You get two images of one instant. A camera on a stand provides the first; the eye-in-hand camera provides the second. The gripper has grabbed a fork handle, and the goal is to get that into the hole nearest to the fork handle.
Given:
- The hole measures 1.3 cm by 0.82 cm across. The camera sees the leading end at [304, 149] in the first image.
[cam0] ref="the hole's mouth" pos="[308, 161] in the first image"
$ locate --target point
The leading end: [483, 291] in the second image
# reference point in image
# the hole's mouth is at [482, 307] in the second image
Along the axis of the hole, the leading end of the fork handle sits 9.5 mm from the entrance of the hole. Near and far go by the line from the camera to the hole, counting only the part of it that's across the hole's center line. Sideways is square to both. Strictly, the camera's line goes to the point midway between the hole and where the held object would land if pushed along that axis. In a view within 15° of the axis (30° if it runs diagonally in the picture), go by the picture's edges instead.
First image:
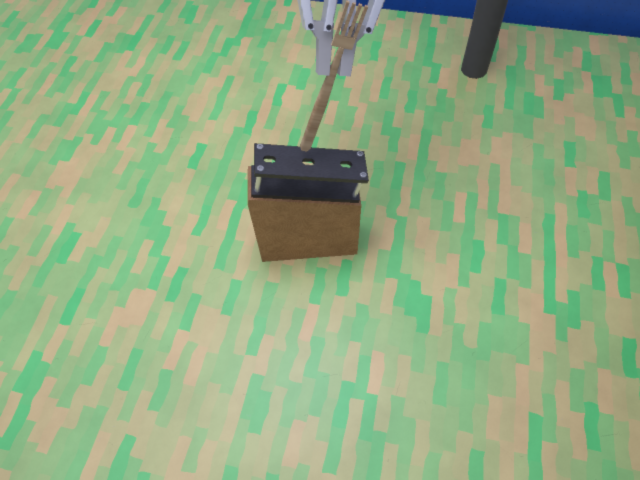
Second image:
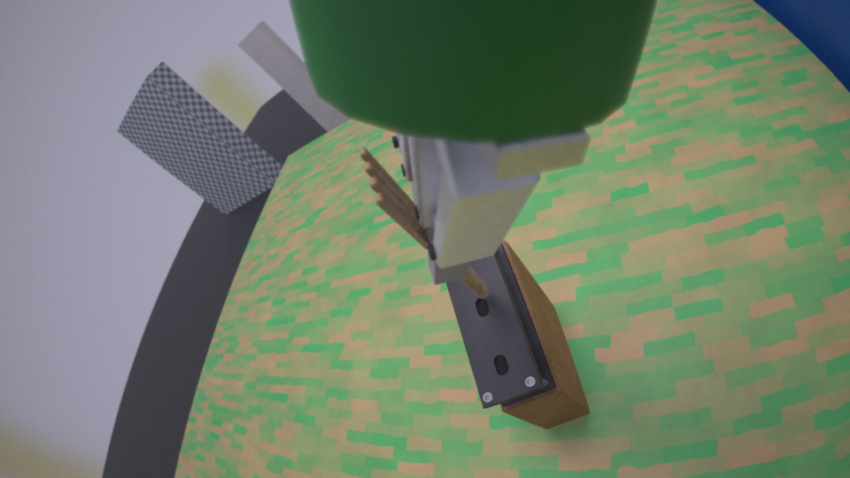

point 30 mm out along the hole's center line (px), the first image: [314, 141]
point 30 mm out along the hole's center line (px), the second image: [462, 296]
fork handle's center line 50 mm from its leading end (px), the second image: [463, 271]
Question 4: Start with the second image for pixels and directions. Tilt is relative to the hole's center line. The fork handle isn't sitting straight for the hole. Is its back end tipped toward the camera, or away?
Toward
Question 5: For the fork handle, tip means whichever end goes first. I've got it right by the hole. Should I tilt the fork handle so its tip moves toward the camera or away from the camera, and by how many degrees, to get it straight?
Tip toward the camera, 11.5°
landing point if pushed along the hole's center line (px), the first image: [302, 156]
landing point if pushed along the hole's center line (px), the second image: [488, 294]
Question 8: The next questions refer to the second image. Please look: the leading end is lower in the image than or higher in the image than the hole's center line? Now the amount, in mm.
higher, 8.7 mm
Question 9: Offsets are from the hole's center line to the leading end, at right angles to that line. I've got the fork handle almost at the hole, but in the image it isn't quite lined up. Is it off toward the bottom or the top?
top
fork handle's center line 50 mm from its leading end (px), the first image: [319, 108]
